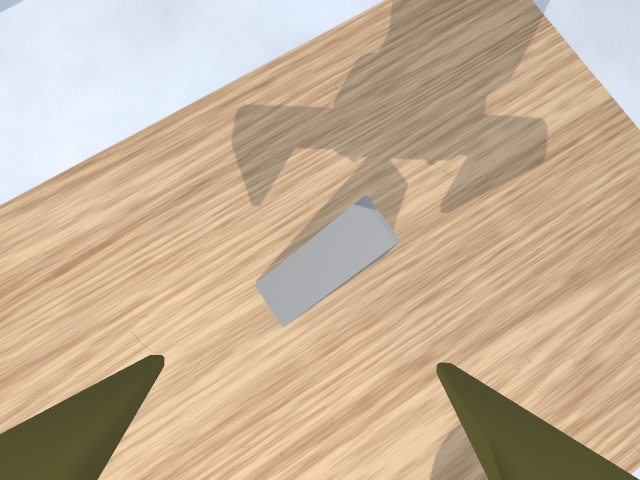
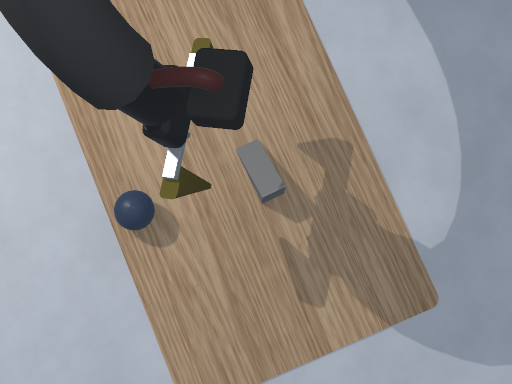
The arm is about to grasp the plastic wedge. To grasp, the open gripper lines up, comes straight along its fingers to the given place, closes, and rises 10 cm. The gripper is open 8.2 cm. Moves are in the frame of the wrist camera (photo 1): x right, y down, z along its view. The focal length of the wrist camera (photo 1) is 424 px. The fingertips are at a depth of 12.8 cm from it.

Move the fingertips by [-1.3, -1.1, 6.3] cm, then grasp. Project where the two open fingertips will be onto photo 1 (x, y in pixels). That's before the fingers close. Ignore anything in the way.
[187, 295] and [370, 301]

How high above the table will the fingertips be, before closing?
0.9 cm

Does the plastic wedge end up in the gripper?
No.

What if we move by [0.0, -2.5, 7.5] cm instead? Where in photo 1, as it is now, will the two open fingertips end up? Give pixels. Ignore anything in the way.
[222, 262] and [393, 268]

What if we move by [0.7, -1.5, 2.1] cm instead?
[205, 299] and [439, 307]

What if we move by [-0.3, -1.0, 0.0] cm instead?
[153, 328] and [425, 336]

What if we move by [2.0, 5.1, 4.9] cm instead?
[257, 449] and [452, 453]
